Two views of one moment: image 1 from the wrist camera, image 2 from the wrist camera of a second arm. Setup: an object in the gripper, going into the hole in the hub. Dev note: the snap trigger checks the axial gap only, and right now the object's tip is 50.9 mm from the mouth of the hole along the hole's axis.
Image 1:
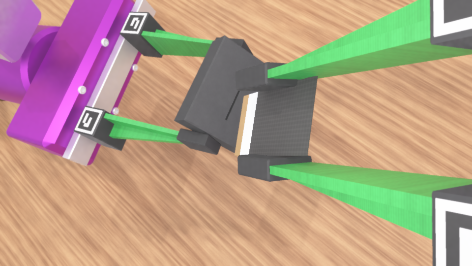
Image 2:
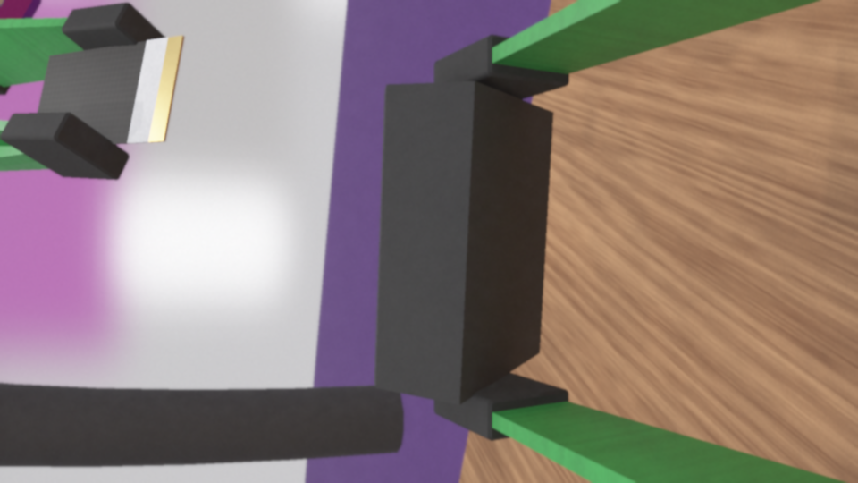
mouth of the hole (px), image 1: [235, 100]
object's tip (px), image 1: [239, 125]
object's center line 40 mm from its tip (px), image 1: [310, 115]
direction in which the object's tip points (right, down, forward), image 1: [-0.47, 0.05, 0.88]
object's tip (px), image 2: [174, 87]
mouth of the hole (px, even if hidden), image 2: [433, 219]
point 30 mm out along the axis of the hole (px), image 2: [306, 210]
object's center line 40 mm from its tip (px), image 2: [43, 101]
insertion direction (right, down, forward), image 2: [0.89, 0.08, -0.46]
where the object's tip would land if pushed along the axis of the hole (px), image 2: [395, 78]
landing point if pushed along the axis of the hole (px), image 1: [190, 126]

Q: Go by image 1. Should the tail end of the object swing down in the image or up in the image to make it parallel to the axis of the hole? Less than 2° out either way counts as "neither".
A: down

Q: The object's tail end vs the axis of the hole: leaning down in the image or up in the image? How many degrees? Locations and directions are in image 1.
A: up, 4°

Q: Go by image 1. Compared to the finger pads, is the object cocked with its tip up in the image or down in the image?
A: down

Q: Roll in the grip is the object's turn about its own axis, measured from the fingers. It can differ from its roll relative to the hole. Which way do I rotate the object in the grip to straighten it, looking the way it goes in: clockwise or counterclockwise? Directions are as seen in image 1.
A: counterclockwise

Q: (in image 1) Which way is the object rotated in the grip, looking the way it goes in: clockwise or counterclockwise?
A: clockwise

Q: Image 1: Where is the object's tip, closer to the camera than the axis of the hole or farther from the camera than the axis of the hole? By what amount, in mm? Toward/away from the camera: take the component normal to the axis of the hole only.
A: closer, 26.3 mm

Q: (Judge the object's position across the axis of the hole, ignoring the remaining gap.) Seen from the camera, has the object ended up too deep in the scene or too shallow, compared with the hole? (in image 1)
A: Too shallow

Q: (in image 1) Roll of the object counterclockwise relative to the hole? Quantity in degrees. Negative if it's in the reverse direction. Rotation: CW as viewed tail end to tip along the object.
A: 15

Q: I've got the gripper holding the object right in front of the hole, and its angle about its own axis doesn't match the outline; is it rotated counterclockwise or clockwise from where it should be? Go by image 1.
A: It's rotated 15° counterclockwise from where it should be.
